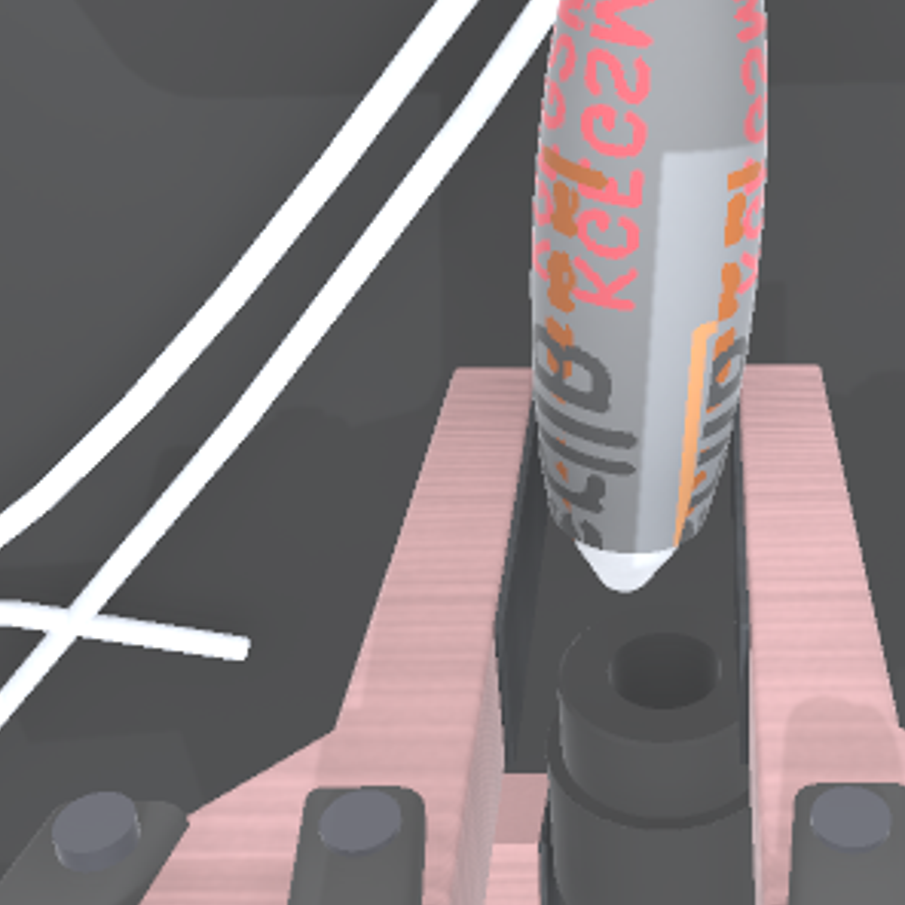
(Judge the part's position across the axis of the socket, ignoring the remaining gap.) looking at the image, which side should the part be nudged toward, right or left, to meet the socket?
right
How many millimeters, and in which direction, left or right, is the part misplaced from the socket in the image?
3.5 mm, left
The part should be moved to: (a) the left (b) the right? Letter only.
b
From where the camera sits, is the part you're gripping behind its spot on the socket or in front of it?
In front
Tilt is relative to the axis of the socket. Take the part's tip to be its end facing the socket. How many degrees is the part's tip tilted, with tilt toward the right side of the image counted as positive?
-5°
